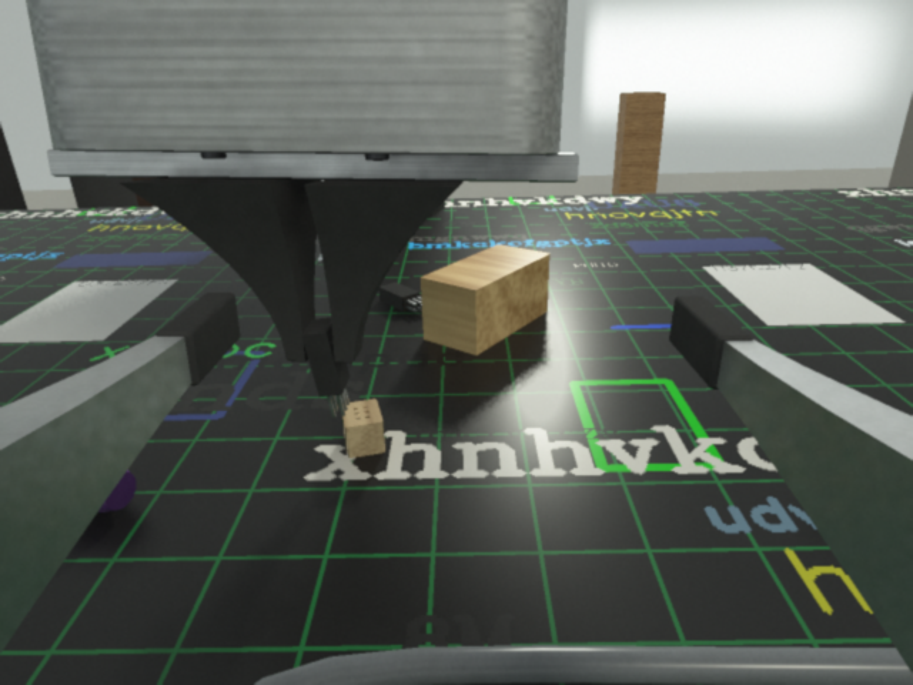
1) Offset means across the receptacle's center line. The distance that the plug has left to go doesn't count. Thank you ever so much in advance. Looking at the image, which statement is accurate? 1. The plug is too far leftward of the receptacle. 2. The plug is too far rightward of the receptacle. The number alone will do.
1
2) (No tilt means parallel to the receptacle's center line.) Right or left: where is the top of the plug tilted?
left
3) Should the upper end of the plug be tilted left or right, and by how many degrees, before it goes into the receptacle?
Right, 7 degrees
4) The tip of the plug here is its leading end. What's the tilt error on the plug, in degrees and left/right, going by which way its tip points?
7° right
